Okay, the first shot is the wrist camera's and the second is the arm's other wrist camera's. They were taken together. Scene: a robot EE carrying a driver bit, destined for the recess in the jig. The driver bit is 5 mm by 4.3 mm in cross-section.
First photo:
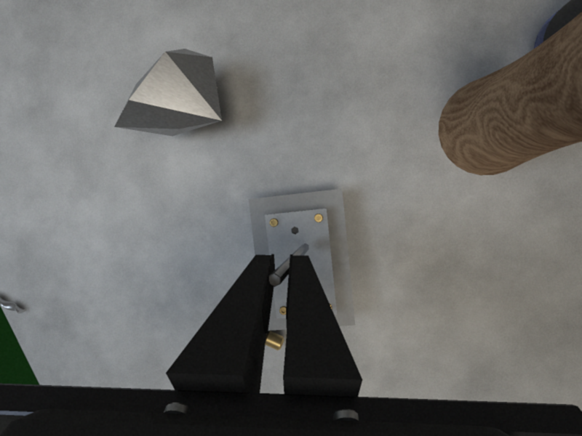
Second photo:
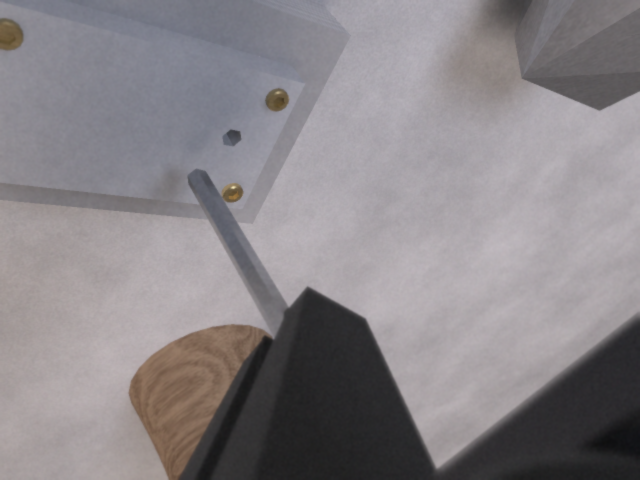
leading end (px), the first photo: (305, 246)
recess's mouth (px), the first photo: (294, 230)
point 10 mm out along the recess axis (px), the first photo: (293, 232)
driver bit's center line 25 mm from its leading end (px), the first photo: (297, 255)
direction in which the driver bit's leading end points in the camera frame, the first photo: [0.20, -0.07, 0.98]
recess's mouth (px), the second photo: (232, 138)
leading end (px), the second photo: (196, 176)
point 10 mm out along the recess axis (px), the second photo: (245, 163)
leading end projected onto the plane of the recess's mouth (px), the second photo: (185, 152)
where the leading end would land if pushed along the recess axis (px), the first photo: (306, 244)
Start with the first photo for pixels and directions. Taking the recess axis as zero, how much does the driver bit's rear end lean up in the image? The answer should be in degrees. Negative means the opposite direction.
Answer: -1
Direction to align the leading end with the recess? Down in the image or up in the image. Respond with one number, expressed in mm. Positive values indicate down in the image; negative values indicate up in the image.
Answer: -9
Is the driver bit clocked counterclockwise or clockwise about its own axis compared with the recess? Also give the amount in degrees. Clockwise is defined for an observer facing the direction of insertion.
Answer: 7° clockwise
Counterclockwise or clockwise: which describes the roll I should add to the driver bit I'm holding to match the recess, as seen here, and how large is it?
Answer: Counterclockwise, 7°.
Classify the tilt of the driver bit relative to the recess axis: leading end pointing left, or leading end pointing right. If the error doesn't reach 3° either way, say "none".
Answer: right
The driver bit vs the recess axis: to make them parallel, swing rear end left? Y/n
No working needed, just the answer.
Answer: no
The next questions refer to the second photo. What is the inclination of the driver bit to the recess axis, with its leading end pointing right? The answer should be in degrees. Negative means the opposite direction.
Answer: -4
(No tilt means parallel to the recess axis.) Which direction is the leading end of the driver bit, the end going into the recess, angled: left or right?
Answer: left
